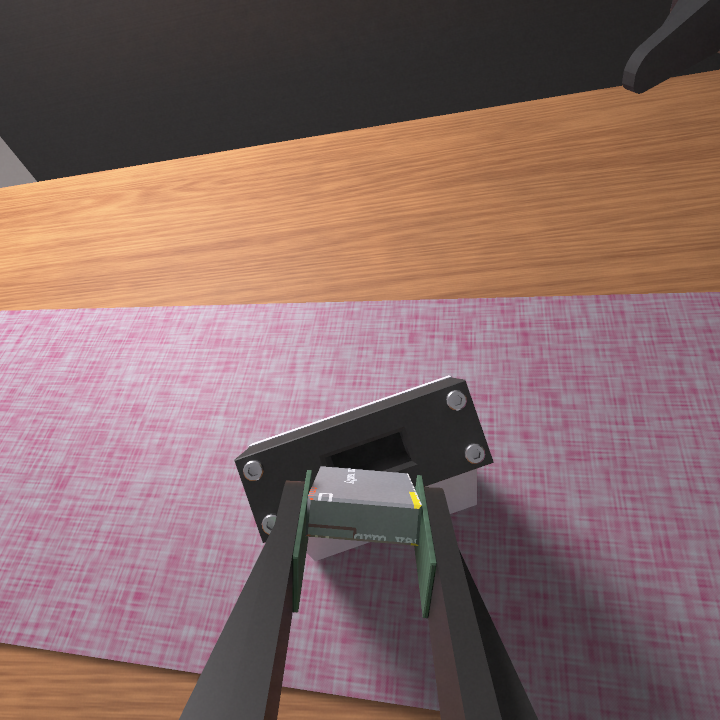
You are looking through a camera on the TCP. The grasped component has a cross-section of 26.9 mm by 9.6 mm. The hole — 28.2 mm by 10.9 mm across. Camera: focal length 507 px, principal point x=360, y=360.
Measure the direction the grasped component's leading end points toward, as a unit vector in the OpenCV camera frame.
[0.01, 0.02, 1.00]
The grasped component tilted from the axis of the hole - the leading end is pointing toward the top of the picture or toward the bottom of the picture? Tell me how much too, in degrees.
1° down
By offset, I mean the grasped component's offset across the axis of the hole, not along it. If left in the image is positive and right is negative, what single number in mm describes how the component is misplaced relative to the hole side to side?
+2.2 mm
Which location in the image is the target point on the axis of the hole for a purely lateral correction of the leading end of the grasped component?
x=370, y=471
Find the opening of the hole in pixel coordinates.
x=368, y=460
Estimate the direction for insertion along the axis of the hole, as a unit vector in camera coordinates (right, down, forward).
[-0.01, 0.00, 1.00]
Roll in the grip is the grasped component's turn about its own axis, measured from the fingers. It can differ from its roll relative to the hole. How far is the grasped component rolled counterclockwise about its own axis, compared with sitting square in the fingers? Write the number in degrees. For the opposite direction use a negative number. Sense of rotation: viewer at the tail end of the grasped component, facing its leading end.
-2
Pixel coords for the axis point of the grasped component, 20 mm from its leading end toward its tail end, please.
x=363, y=501
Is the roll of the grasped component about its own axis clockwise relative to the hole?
Yes
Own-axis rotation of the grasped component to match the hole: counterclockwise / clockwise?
Counterclockwise
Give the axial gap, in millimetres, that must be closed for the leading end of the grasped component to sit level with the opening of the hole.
Hard to tell when looking along the axis: about 14 to 32 mm. A look from the side would settle it.
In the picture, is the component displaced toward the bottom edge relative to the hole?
Yes
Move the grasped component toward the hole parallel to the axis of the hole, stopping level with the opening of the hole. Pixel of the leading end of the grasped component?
x=362, y=472
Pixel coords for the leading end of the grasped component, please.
x=363, y=484
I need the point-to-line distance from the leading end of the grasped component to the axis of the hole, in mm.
4.6
